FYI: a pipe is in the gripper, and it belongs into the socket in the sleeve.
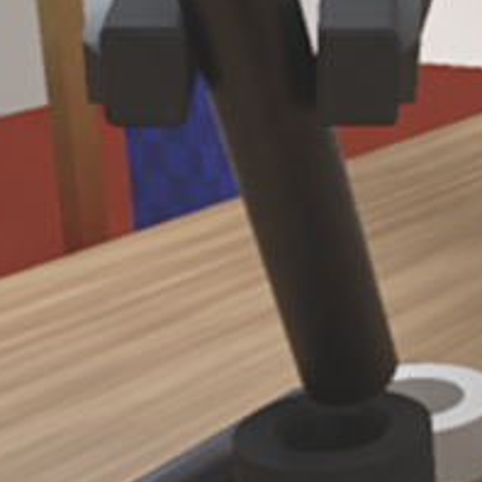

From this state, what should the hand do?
Tilt the pipe's top 9° to the right and 20° away from the viewer, pivoting on its lower end. Move the pipe 1.9 mm to the left. Then slide it straight in.
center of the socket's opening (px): (332, 427)
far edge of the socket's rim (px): (331, 406)
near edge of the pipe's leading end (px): (356, 404)
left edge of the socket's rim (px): (281, 432)
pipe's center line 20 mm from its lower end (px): (295, 188)
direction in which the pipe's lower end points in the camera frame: [0.17, 0.83, 0.52]
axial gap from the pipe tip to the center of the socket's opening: 5.3 mm
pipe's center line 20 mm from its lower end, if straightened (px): (332, 149)
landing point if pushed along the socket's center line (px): (354, 427)
